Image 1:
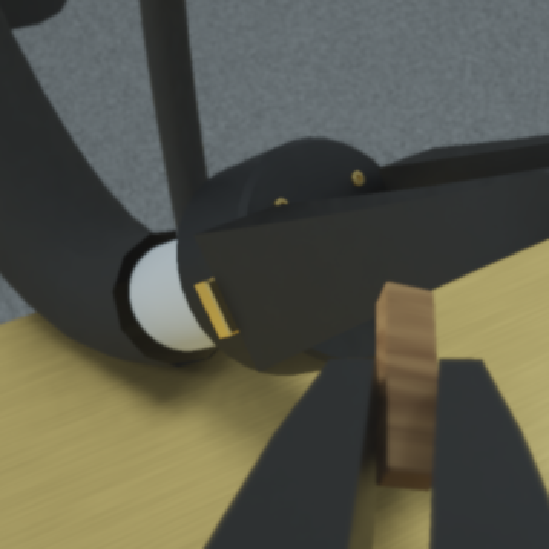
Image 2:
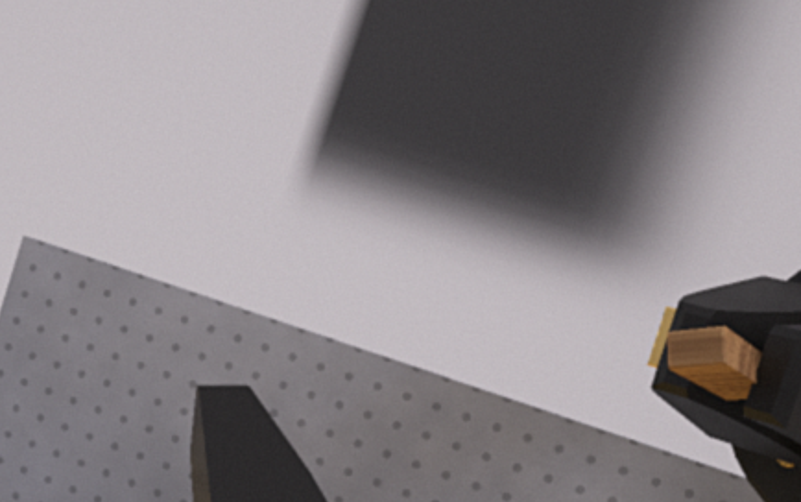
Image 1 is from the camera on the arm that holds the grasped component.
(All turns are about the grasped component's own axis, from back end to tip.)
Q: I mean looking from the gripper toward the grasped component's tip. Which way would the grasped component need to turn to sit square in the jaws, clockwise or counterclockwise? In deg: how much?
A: counterclockwise, 22°
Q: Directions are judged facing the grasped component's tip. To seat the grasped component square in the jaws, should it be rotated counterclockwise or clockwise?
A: clockwise
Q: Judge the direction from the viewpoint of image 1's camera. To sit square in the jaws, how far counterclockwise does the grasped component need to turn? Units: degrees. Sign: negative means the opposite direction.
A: 22
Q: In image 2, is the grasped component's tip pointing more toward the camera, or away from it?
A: toward
